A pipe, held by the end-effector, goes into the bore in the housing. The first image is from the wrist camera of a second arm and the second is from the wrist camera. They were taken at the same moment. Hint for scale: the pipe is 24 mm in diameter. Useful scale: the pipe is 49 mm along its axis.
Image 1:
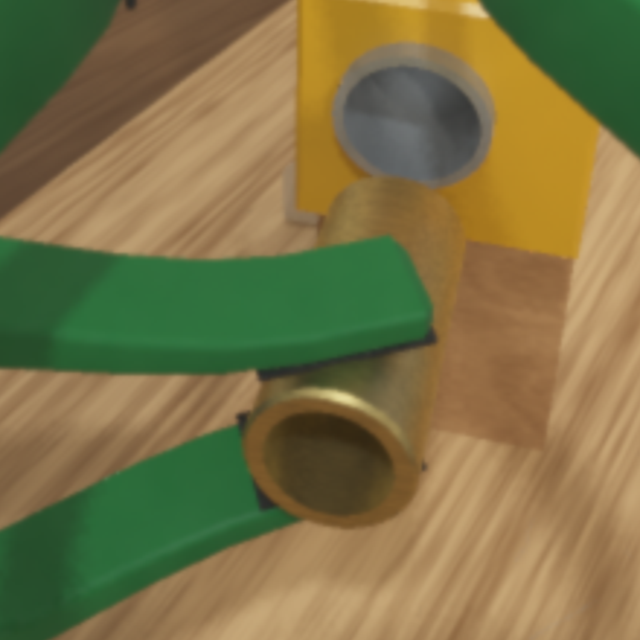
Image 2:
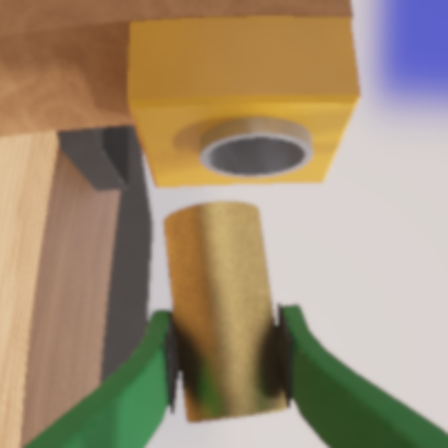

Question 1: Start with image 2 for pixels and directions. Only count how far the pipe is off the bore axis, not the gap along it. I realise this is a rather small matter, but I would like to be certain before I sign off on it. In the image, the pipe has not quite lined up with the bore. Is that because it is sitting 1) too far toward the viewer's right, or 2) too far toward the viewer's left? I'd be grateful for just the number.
2

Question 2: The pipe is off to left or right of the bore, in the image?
Left

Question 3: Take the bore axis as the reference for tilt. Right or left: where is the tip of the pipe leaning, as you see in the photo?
left

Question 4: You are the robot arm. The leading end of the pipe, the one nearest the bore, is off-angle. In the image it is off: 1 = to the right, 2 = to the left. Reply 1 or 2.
2

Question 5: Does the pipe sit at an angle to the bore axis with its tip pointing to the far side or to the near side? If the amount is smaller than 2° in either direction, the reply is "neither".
neither
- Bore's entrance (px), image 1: (411, 124)
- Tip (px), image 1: (394, 236)
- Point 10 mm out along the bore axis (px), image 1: (400, 160)
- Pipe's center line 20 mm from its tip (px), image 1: (371, 316)
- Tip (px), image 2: (211, 217)
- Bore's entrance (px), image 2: (256, 157)
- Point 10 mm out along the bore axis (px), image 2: (258, 194)
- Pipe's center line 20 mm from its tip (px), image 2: (221, 296)
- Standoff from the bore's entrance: 15.4 mm
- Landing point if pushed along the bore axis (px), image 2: (209, 159)
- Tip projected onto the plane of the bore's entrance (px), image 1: (410, 177)
